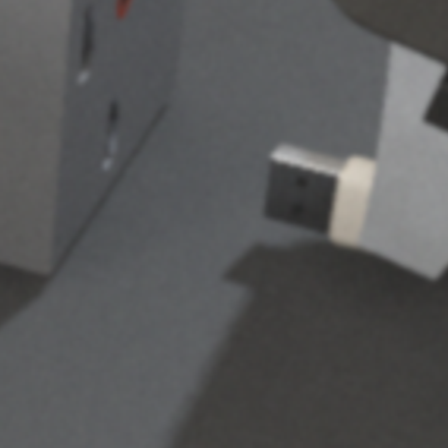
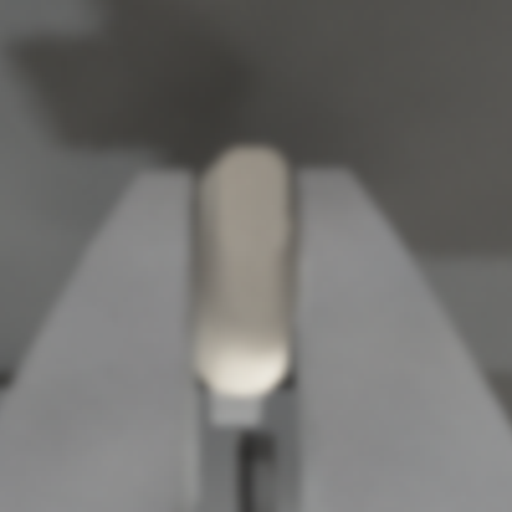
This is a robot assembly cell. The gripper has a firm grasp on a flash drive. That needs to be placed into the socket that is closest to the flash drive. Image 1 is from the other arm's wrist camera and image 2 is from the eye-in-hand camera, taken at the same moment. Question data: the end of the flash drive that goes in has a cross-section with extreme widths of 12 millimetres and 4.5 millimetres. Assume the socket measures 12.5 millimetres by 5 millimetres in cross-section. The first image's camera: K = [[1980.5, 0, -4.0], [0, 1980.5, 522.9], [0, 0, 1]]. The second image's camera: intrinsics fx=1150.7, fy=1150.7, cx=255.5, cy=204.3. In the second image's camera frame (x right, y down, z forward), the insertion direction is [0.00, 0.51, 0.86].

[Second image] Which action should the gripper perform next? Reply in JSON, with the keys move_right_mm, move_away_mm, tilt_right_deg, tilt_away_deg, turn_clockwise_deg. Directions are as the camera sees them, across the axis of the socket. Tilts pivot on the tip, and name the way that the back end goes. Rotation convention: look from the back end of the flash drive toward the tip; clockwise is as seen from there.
{"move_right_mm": 1.9, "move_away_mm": -3.2, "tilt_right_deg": -3, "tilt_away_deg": 1, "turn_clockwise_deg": 1}

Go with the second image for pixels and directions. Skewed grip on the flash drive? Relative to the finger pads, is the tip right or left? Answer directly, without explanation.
Left
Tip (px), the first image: (271, 180)
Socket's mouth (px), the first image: (112, 131)
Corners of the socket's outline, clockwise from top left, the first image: (120, 91), (113, 157), (104, 171), (110, 105)
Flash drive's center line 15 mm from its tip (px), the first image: (358, 203)
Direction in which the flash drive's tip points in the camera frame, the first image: [-0.91, -0.31, 0.29]
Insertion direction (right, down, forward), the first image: [-0.93, -0.28, 0.25]
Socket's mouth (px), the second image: (255, 479)
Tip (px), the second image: (234, 368)
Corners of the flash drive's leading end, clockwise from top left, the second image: (212, 313), (255, 314), (258, 425), (212, 425)
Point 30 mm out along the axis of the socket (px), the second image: (254, 387)
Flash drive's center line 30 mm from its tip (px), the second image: (250, 225)
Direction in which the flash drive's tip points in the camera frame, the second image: [-0.06, 0.50, 0.87]
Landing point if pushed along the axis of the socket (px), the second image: (239, 454)
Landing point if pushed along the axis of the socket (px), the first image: (114, 142)
